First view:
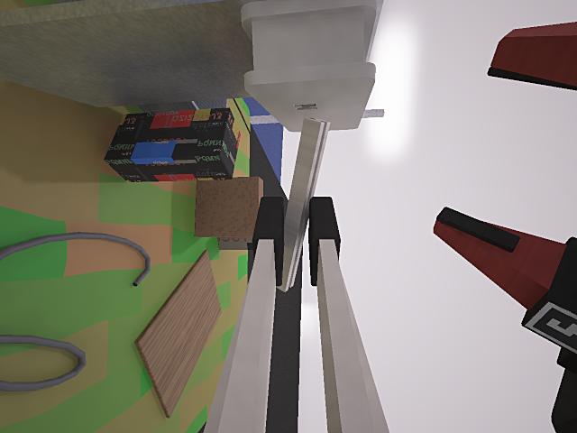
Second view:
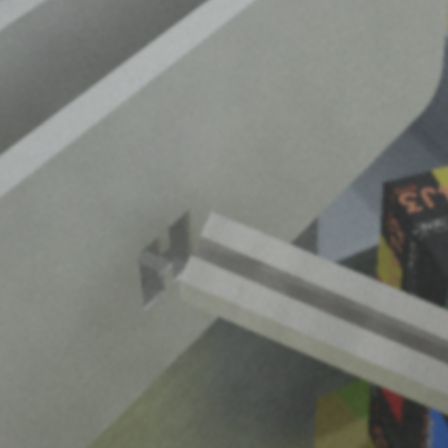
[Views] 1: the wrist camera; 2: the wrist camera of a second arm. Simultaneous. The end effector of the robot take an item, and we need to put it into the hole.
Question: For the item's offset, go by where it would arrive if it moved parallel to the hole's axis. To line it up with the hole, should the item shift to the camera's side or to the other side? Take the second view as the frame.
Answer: the other side

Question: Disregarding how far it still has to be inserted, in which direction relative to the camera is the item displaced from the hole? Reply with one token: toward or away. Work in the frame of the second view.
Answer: toward

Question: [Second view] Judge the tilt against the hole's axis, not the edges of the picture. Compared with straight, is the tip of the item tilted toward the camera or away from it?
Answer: The tip is tilted 21.5° toward the camera.

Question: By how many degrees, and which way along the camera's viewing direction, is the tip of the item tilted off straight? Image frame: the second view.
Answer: 21.5° toward the camera

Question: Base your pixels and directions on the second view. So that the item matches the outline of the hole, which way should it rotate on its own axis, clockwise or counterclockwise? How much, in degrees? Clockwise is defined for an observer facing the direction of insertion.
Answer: 23.4° clockwise

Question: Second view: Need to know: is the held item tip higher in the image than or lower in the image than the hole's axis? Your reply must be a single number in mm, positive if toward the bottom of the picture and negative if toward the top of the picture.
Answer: -2

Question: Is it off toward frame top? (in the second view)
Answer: Yes

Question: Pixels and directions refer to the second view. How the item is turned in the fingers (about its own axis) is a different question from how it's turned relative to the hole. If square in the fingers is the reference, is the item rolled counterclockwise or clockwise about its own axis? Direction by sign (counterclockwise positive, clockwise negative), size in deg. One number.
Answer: +33.0

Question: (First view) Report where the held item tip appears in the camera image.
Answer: [317, 120]

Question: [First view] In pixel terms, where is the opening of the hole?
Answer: [305, 107]

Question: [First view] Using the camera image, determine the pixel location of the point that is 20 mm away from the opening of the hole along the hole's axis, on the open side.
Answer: [306, 162]

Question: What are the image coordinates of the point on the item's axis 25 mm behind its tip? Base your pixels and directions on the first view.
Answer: [304, 184]

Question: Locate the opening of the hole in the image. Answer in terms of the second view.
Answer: [166, 260]

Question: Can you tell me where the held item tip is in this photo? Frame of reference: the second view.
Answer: [195, 256]

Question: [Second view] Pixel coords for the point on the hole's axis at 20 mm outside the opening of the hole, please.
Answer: [334, 347]

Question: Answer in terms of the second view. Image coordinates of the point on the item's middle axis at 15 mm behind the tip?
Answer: [341, 318]

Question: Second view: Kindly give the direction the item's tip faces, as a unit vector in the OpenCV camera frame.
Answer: [-0.92, -0.38, 0.11]

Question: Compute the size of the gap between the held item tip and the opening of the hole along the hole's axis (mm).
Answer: 5

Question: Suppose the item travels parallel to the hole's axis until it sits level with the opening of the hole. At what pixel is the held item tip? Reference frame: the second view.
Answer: [155, 235]

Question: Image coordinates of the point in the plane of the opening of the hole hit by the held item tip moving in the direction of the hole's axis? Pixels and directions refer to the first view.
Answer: [317, 105]
